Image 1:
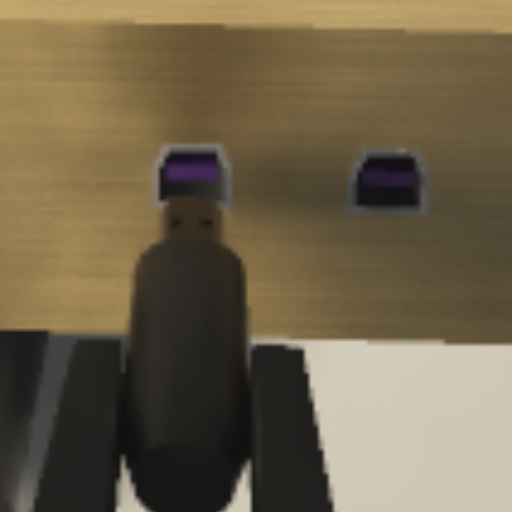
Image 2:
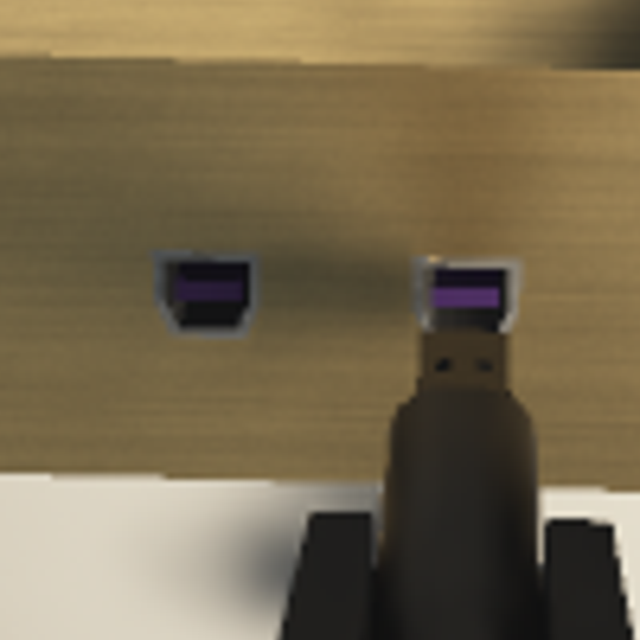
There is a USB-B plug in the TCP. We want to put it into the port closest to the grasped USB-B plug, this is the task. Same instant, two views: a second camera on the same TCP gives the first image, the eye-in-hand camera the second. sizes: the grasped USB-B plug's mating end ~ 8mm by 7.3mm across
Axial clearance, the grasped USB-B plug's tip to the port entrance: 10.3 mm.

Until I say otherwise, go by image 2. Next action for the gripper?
It's lined up and straight, so push it straight in.
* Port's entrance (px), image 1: (192, 176)
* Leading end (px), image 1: (191, 221)
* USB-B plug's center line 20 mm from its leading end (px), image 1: (188, 328)
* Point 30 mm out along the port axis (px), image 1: (188, 326)
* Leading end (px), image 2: (464, 363)
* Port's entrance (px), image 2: (465, 301)
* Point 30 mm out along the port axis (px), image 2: (461, 504)
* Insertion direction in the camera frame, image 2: [0.02, -0.35, 0.94]
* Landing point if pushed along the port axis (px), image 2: (465, 302)
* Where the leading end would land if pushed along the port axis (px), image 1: (192, 176)
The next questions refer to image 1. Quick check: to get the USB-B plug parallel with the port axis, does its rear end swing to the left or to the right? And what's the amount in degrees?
0 deg
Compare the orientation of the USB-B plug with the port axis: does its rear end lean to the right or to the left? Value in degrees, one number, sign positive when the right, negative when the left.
0
